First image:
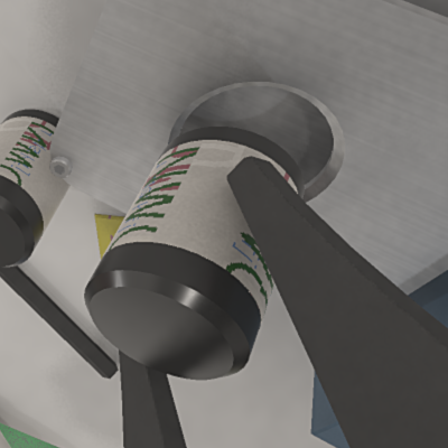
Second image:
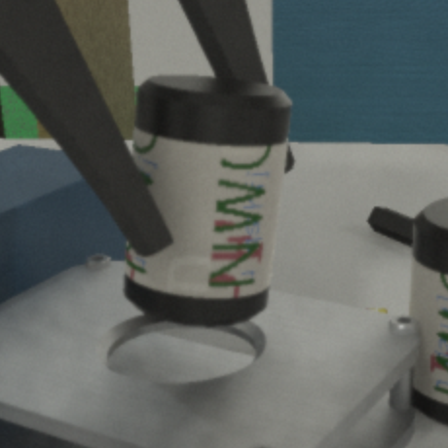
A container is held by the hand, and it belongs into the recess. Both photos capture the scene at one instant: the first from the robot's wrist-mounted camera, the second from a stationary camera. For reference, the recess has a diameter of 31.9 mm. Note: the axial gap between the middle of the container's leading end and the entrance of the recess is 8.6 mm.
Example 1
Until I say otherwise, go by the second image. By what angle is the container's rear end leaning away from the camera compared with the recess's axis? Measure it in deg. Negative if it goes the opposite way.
4

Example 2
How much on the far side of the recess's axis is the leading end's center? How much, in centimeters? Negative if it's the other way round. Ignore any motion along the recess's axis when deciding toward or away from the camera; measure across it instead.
0.0

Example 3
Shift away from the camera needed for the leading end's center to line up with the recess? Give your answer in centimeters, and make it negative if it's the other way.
0.0

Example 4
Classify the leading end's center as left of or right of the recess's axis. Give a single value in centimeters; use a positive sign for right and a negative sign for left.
0.3

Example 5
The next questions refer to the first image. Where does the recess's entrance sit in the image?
(249, 153)

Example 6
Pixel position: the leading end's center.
(228, 176)

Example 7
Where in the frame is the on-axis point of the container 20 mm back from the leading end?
(199, 239)

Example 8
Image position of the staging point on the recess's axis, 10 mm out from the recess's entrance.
(243, 179)

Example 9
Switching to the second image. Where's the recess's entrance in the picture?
(181, 342)

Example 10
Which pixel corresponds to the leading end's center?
(194, 304)

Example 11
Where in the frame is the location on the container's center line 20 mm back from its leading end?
(203, 210)

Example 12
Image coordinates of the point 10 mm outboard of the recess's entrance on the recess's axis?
(178, 299)

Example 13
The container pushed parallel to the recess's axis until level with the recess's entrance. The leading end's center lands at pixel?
(196, 341)

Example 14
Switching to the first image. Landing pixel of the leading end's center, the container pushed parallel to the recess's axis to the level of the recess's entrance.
(233, 154)

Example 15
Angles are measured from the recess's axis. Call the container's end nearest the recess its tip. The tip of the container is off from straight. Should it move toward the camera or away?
away
